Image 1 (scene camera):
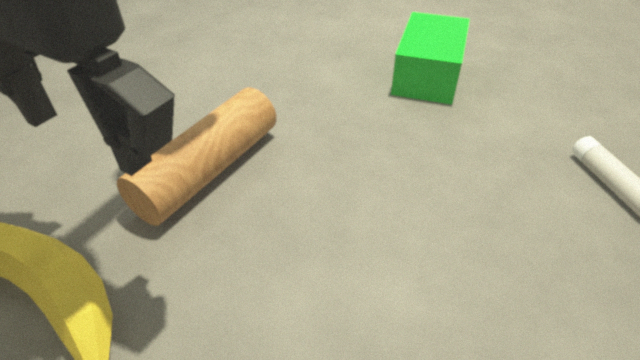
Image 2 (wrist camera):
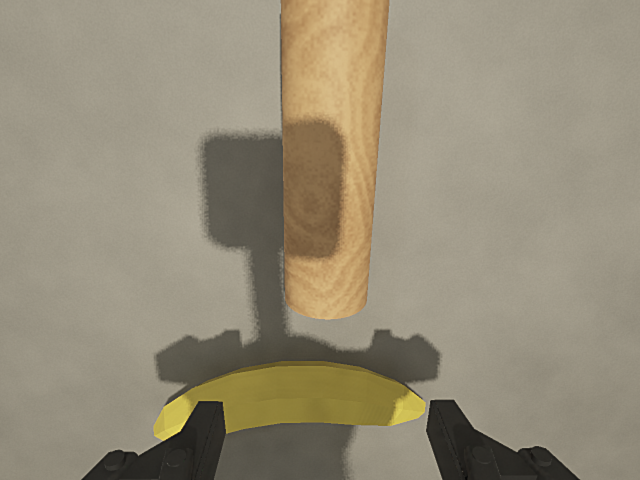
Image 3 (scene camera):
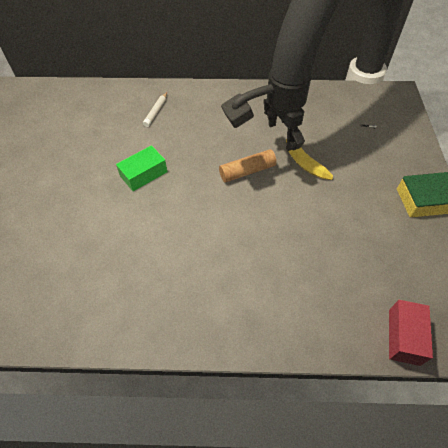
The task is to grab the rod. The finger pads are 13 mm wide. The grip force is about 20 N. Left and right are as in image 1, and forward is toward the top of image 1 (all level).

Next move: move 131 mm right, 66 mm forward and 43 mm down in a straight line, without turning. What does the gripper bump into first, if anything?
Nothing
